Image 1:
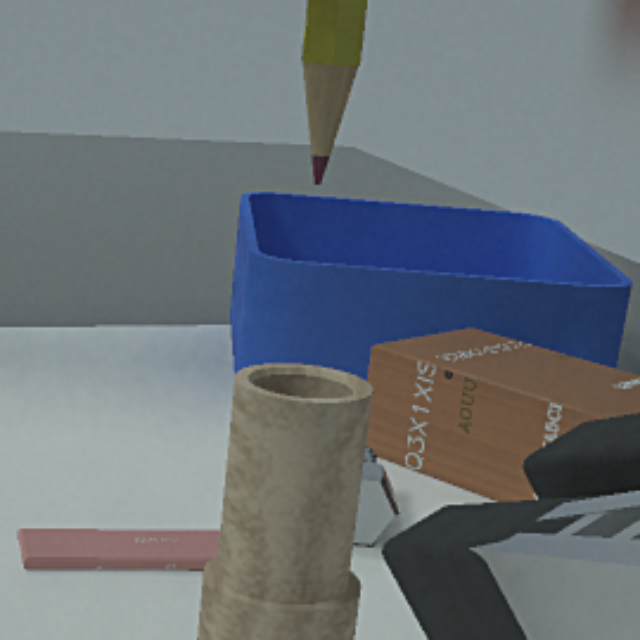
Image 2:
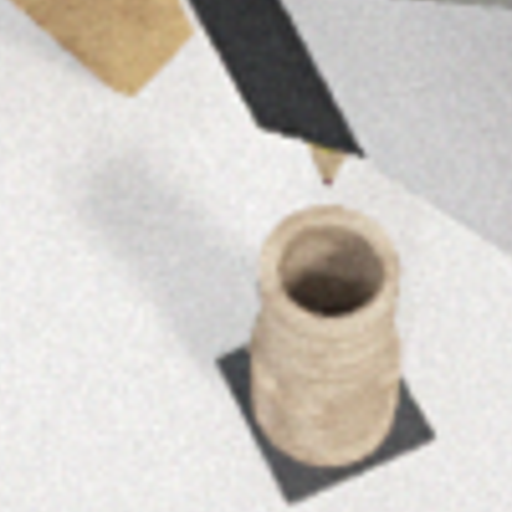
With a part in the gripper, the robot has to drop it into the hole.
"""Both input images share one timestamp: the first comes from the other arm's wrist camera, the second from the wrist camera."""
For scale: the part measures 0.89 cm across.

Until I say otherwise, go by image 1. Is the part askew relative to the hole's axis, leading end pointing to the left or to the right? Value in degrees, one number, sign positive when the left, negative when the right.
0

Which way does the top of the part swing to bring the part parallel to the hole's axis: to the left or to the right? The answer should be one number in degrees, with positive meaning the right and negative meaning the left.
0
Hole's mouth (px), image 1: [303, 382]
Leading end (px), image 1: [317, 184]
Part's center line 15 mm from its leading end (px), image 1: [329, 71]
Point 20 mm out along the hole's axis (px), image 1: [319, 243]
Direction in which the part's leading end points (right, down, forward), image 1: [-0.08, 0.93, 0.37]
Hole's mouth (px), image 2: [329, 266]
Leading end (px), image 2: [328, 184]
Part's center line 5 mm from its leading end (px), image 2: [328, 166]
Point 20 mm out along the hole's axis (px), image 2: [332, 202]
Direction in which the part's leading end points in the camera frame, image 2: [0.17, 0.57, 0.81]
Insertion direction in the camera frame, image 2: [0.16, 0.57, 0.81]
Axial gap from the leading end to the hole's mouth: 27.8 mm
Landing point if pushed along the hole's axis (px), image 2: [324, 276]
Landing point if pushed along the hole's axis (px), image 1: [296, 379]
